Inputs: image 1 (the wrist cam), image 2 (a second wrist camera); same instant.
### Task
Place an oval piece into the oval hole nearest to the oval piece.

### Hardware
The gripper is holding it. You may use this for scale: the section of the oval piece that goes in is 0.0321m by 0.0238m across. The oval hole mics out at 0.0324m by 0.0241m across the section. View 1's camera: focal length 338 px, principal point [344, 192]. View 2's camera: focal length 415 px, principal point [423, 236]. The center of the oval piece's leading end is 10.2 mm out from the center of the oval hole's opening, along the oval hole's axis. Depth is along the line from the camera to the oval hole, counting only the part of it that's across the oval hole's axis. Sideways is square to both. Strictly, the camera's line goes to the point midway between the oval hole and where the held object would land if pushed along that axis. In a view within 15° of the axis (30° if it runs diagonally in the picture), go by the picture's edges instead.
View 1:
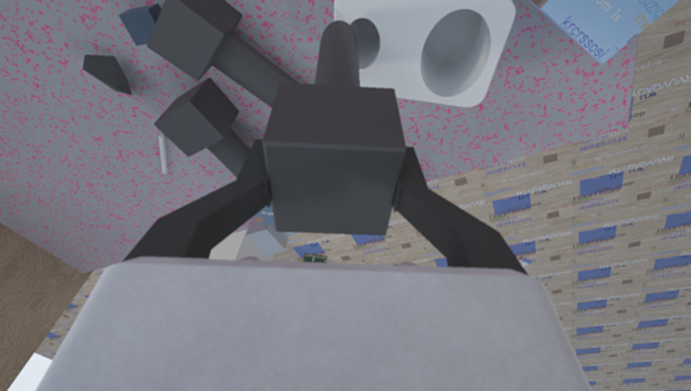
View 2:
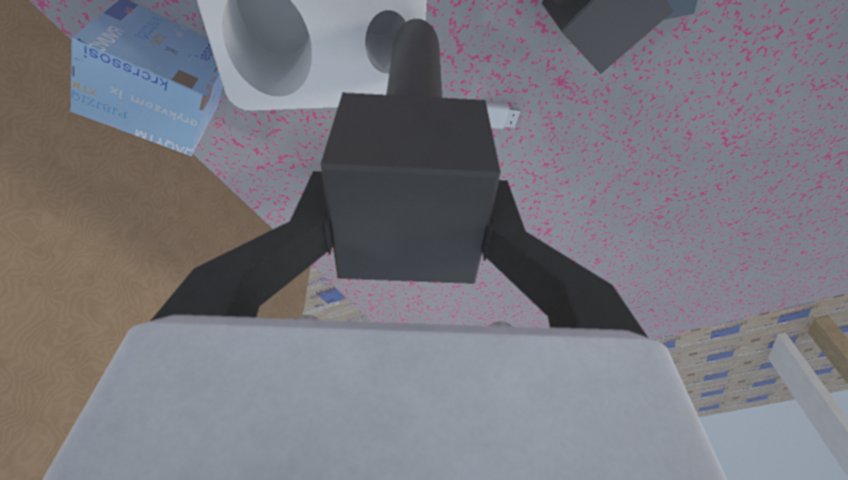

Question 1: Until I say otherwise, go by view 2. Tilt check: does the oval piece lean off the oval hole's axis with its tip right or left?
right
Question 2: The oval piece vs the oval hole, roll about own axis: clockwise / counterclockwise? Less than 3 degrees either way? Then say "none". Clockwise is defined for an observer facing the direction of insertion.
none
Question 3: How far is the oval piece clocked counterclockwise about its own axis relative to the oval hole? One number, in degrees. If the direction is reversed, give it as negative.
0
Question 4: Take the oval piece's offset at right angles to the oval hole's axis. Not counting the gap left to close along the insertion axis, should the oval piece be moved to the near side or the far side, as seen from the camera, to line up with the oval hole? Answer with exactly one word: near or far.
near
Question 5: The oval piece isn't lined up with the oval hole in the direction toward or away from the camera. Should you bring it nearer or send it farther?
Nearer
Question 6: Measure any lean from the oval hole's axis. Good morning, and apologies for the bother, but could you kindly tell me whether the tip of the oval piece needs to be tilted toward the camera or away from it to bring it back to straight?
Toward
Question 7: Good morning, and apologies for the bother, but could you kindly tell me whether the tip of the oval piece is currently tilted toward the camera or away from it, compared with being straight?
Away
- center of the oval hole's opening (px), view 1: [361, 44]
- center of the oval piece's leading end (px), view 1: [338, 47]
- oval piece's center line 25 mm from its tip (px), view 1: [338, 65]
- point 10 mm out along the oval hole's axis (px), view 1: [359, 50]
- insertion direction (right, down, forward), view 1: [0.18, -0.67, 0.72]
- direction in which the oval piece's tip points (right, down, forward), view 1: [0.00, -0.71, 0.70]
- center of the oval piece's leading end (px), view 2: [416, 52]
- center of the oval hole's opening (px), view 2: [388, 43]
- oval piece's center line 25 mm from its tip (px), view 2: [415, 73]
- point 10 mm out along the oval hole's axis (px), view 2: [390, 51]
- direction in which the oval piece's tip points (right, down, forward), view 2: [0.00, -0.71, 0.70]
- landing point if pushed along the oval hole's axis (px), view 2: [413, 43]
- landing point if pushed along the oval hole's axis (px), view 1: [342, 41]
